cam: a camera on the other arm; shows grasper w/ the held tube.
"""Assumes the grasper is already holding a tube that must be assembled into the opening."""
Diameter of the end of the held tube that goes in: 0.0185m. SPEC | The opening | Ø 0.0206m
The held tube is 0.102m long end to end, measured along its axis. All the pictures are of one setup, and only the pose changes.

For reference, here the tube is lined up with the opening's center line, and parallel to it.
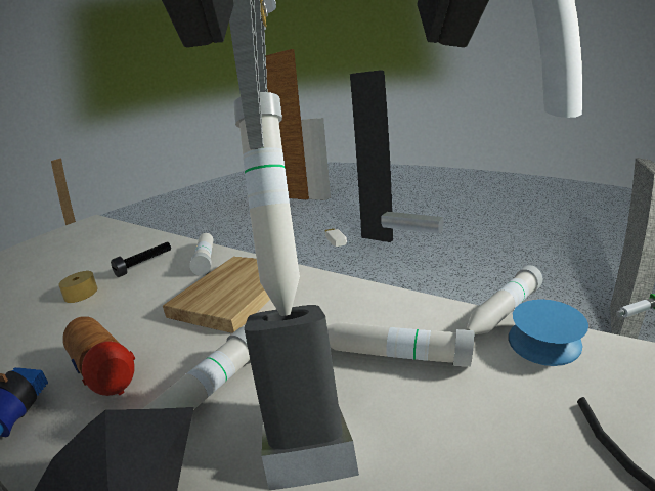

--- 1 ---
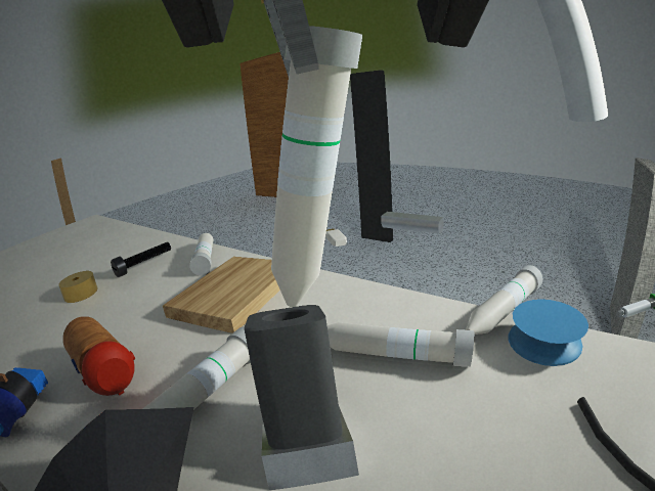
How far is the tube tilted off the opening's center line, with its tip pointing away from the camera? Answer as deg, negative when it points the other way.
30
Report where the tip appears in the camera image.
(291, 303)
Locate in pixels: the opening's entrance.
(285, 314)
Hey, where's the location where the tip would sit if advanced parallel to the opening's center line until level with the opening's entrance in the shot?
(295, 324)

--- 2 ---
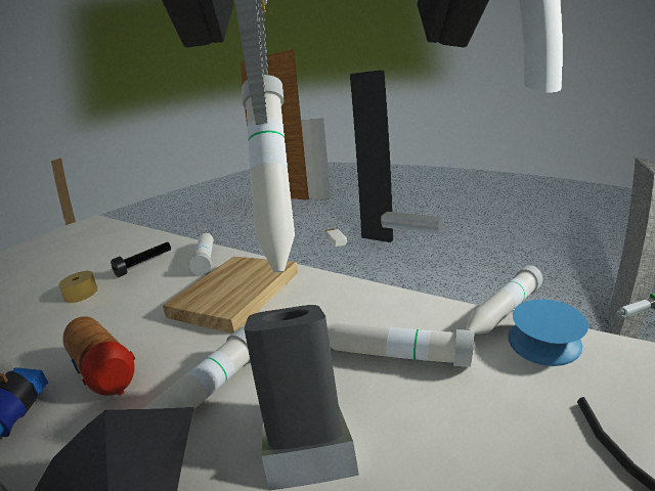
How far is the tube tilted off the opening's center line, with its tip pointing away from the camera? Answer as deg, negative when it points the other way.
-13
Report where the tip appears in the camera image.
(279, 271)
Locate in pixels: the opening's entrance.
(285, 314)
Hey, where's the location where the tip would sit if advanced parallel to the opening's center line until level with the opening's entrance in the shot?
(285, 314)

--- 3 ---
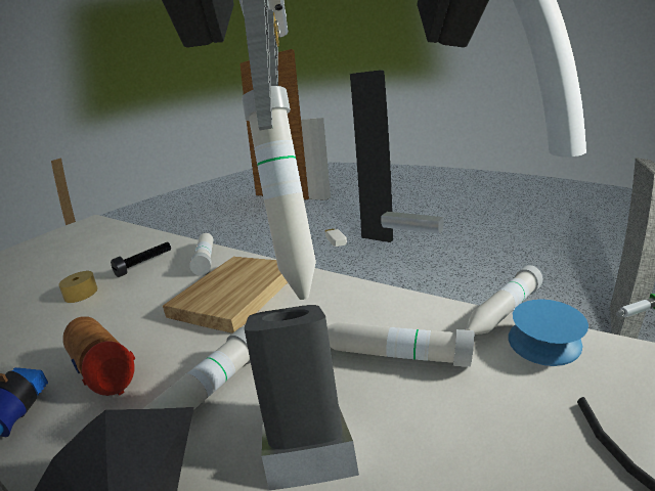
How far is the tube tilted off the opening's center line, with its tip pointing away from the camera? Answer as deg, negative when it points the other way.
4
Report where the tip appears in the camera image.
(303, 298)
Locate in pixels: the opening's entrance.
(285, 314)
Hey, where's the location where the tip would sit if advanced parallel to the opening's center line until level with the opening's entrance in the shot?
(305, 307)

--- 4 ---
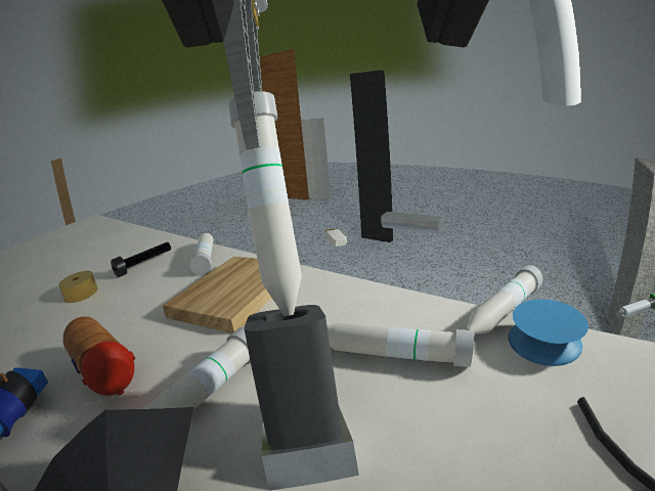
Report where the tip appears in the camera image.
(288, 314)
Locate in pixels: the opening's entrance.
(285, 314)
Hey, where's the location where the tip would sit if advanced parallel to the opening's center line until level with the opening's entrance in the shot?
(288, 315)

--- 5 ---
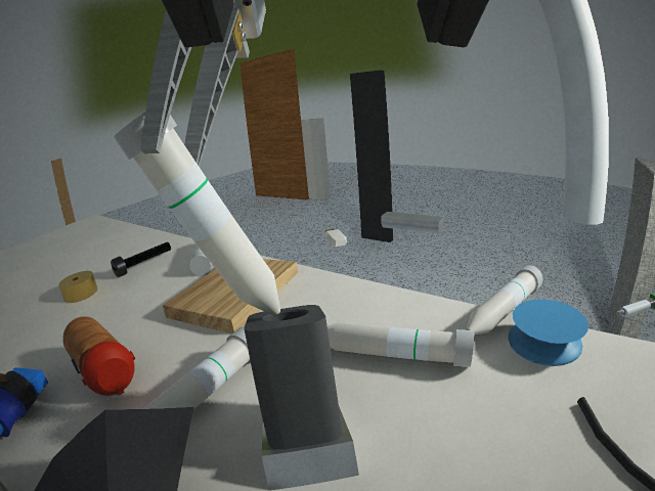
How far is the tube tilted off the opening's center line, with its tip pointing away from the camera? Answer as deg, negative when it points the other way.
25
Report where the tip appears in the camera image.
(276, 311)
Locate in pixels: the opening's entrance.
(285, 314)
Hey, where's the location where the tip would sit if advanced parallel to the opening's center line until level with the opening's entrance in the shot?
(277, 316)

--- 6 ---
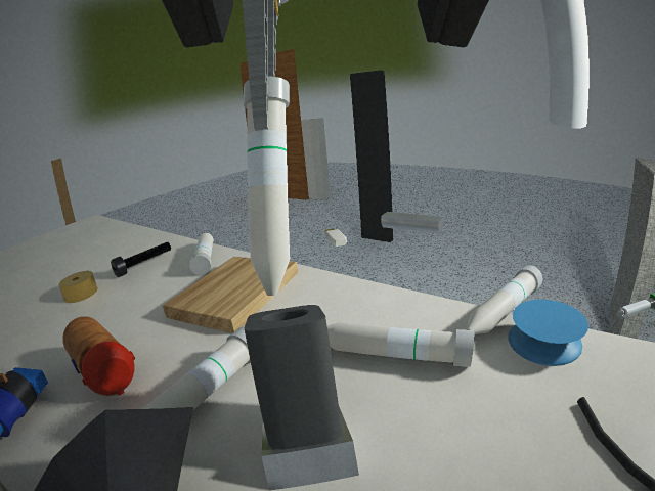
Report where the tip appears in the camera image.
(272, 294)
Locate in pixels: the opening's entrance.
(285, 314)
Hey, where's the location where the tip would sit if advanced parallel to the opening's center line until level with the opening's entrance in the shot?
(275, 314)

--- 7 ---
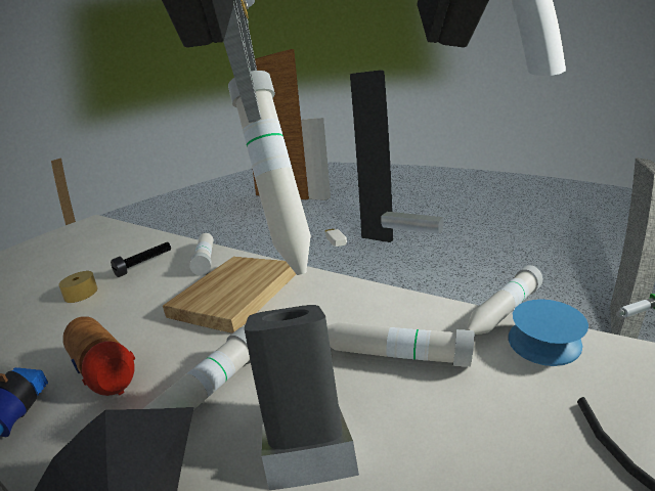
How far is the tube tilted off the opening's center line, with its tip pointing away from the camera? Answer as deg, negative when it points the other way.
-1
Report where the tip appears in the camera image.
(301, 273)
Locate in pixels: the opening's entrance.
(285, 314)
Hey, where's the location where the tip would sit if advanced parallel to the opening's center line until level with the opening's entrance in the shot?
(306, 308)
